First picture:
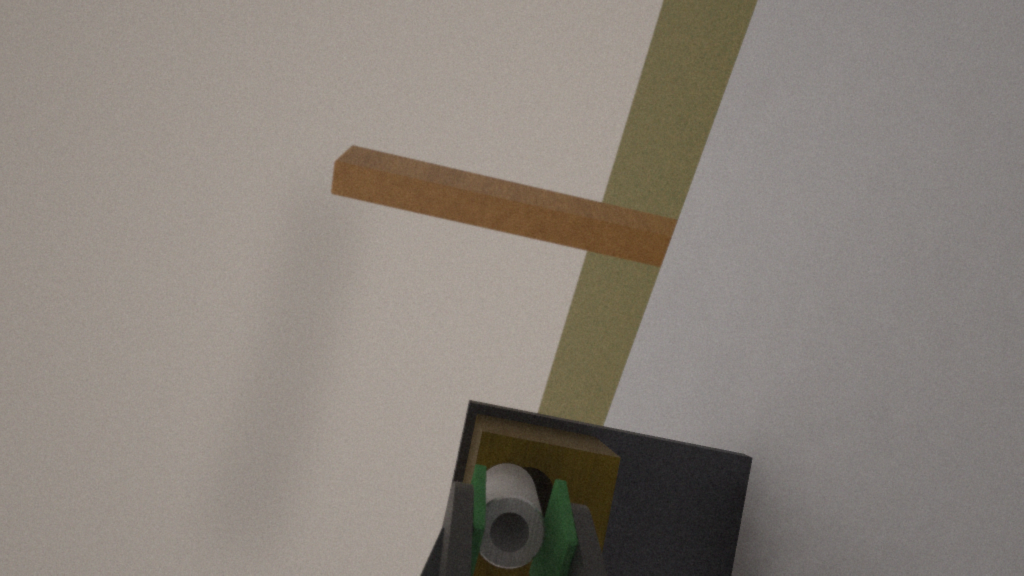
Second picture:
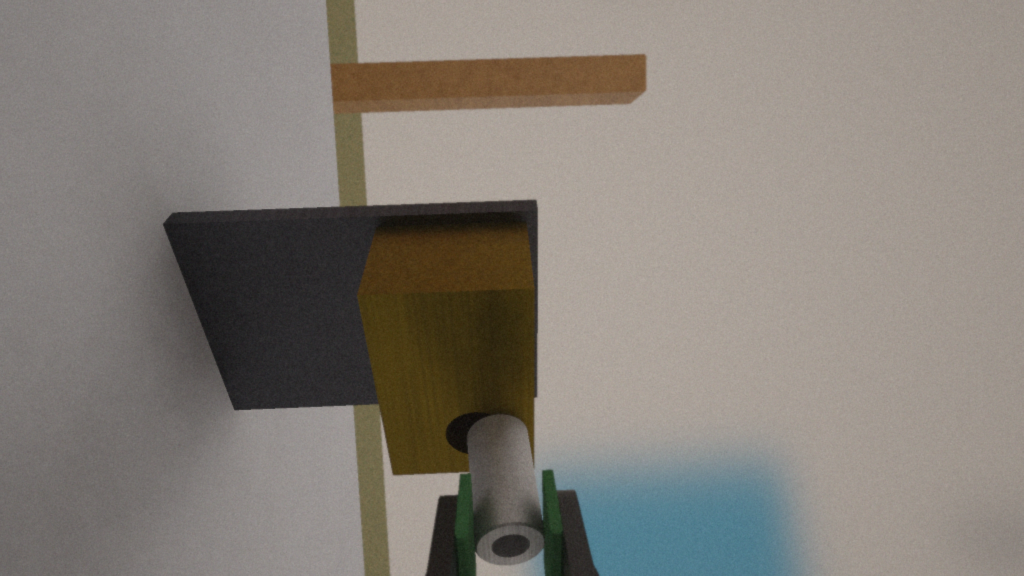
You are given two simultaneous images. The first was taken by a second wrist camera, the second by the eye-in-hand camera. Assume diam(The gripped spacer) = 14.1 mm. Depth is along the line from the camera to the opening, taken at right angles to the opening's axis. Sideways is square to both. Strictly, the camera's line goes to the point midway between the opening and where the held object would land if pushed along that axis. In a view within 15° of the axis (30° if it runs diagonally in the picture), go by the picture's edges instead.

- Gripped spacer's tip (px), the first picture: [506, 493]
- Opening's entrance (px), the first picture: [525, 497]
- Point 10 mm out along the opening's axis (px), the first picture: [531, 509]
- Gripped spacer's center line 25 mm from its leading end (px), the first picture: [509, 526]
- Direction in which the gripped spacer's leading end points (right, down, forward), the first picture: [-0.03, 0.06, 1.00]
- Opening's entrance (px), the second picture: [476, 434]
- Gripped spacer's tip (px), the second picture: [497, 436]
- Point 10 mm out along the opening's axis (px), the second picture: [476, 468]
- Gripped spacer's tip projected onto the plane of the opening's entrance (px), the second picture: [497, 433]
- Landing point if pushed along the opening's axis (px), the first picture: [506, 492]
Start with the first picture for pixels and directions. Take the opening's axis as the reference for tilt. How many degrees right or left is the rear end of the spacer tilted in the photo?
3.4° left.
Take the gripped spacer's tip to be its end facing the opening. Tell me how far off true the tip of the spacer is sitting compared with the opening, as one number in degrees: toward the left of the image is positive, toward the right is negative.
-3.4°
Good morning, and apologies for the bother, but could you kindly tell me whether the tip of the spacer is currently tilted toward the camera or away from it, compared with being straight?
Away
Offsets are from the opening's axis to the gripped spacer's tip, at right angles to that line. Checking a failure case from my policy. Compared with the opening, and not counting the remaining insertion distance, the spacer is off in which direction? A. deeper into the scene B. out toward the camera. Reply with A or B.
B
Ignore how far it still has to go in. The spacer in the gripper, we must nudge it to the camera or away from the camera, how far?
Away from the camera, 3 mm.
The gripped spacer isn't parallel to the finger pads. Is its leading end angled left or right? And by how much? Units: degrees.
Right, 4.1°
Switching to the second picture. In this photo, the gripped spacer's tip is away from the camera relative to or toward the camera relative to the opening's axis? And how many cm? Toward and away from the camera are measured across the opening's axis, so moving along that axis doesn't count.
0.0 cm
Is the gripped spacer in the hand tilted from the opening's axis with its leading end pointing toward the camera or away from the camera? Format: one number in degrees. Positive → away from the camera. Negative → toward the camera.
0.1
